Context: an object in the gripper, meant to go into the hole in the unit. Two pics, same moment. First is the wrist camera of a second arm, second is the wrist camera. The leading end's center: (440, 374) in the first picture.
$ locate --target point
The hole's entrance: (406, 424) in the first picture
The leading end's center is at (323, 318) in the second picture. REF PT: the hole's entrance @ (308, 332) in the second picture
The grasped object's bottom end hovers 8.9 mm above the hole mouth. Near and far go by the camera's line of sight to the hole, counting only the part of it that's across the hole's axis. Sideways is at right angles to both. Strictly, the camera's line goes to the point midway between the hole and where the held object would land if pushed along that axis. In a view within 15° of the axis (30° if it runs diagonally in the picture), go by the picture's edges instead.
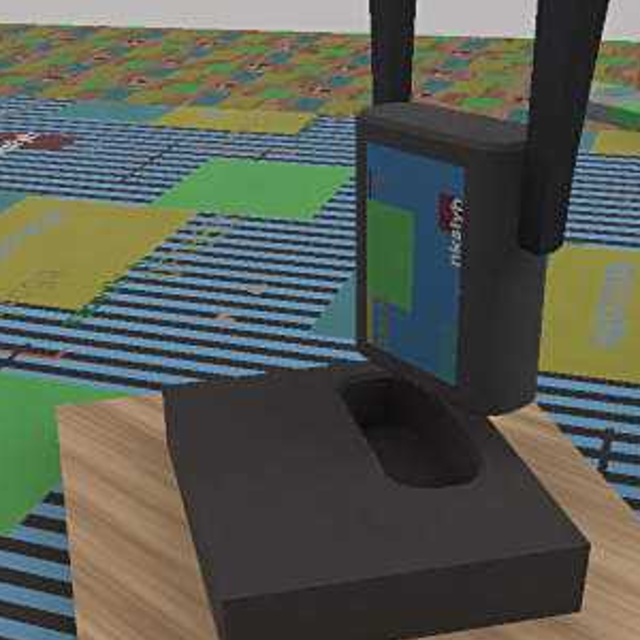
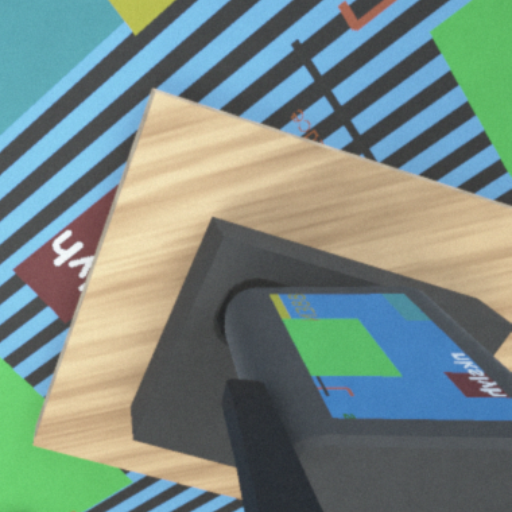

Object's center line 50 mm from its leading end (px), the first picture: (449, 135)
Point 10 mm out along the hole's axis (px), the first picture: (408, 382)
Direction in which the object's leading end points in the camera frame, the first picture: [0.05, 0.89, 0.46]
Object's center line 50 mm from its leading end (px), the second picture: (427, 474)
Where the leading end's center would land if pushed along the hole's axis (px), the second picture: (310, 300)
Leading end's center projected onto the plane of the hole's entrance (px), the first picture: (438, 411)
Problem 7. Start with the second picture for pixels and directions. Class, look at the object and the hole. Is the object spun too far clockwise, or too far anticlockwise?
anticlockwise
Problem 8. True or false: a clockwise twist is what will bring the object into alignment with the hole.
True
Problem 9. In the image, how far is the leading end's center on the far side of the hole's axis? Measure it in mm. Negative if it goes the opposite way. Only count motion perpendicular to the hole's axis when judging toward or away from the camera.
-7.8
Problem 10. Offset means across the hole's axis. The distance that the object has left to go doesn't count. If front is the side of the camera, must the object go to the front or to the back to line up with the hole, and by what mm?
To the back, 7.8 mm.
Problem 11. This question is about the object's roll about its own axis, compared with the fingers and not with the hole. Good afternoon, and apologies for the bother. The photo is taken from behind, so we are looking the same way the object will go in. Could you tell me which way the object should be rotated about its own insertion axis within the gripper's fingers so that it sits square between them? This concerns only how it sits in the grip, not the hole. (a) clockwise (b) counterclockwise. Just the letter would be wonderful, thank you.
a
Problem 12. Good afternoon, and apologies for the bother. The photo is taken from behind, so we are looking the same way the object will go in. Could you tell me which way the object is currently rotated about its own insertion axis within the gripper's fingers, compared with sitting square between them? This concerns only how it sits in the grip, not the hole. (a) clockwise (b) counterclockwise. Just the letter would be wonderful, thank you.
b
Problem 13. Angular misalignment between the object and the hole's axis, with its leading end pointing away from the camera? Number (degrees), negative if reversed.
2
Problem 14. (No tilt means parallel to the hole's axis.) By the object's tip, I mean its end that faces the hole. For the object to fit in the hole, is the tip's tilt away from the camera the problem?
Yes
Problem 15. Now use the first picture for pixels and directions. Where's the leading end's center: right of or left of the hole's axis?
Right
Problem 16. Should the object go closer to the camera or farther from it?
Closer
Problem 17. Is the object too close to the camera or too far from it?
Too far
